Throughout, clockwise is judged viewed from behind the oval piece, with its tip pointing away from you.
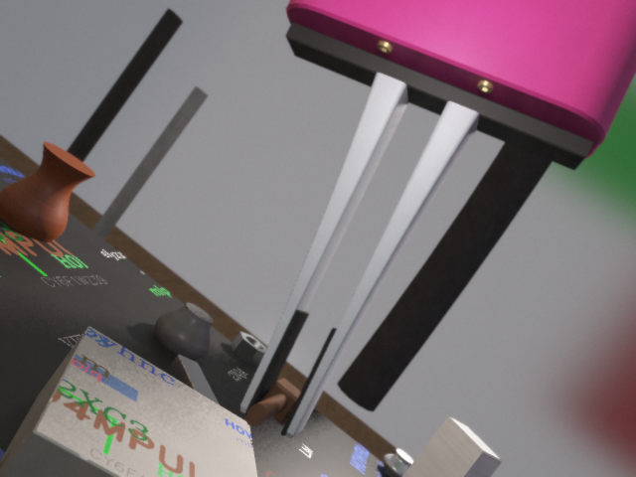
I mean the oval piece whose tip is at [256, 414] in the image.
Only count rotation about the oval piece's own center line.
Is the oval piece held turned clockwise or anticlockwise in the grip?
anticlockwise
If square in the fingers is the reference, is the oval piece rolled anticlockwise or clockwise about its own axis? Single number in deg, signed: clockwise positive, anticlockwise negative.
-11.4
